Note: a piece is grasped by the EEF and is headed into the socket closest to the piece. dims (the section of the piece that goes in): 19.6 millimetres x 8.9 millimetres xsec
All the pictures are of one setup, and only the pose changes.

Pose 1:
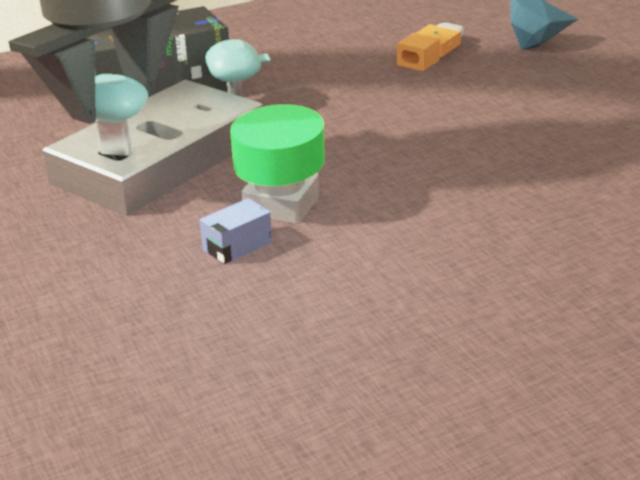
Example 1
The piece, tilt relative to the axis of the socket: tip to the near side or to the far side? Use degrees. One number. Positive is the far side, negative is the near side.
0
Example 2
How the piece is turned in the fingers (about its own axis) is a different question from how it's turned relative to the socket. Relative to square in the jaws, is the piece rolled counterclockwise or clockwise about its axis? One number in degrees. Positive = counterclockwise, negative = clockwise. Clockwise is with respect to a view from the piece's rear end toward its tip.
28
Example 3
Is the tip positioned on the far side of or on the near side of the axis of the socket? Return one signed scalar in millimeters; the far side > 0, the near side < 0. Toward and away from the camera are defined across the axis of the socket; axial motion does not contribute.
1.9
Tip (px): [115, 151]

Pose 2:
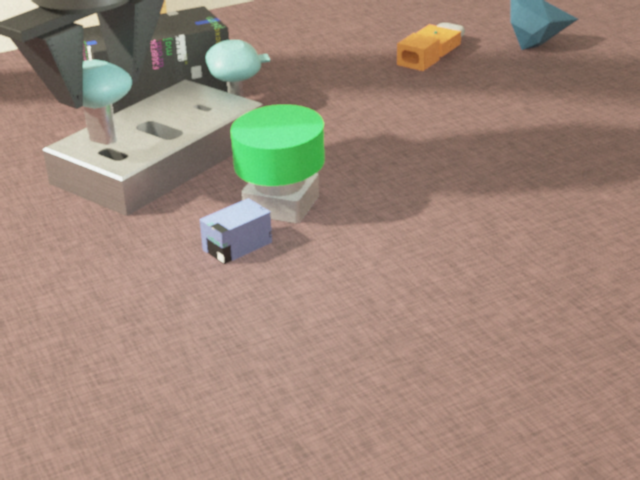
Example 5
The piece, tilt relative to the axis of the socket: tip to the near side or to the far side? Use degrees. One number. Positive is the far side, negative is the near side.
-7
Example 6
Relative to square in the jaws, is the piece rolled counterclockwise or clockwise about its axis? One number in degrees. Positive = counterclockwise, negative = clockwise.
0
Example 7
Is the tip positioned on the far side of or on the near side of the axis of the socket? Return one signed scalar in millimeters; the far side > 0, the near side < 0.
-5.3
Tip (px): [103, 140]

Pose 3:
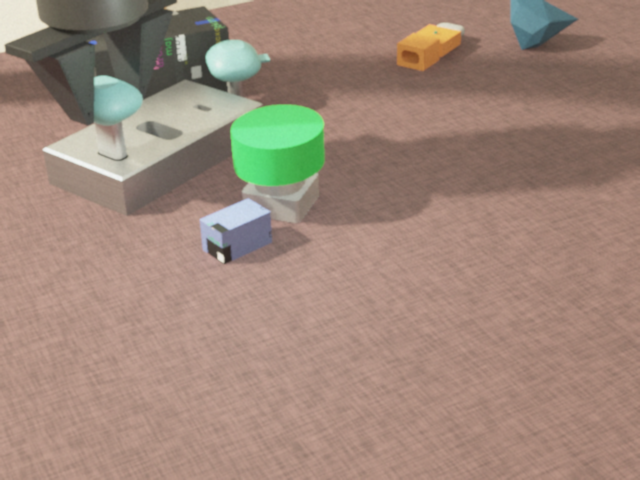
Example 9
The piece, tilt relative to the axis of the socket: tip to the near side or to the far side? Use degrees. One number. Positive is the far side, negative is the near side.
0
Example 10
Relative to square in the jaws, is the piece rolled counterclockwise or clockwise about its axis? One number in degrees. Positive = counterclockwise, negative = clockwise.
0
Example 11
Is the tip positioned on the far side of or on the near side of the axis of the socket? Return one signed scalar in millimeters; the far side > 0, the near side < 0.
0.0
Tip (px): [112, 153]

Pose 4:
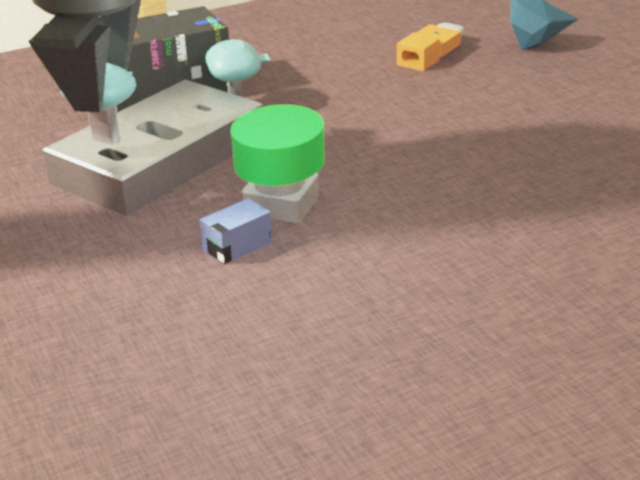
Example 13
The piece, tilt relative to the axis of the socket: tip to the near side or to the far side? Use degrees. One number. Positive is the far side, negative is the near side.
-1
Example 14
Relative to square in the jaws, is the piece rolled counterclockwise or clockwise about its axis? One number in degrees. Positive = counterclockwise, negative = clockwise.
-23
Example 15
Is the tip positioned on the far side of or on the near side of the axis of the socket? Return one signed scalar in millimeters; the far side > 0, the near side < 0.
1.0
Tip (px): [106, 140]

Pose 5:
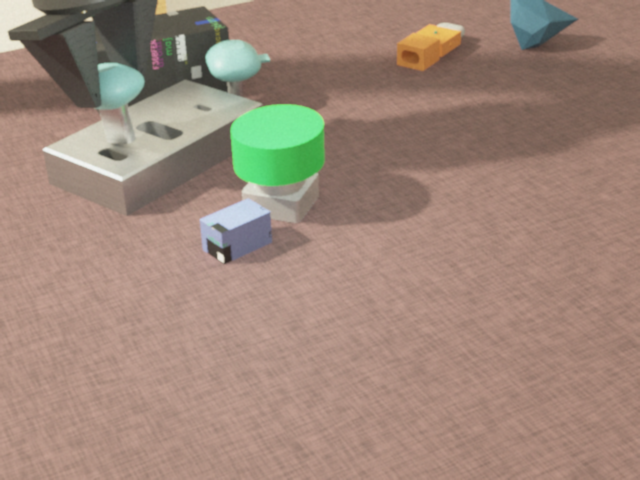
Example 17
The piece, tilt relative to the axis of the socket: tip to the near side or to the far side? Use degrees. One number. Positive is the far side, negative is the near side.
-8
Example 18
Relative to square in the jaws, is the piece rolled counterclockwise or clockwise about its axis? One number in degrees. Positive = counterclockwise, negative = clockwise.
0
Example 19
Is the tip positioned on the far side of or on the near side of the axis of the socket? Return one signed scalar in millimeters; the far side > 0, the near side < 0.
10.9
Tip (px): [121, 140]
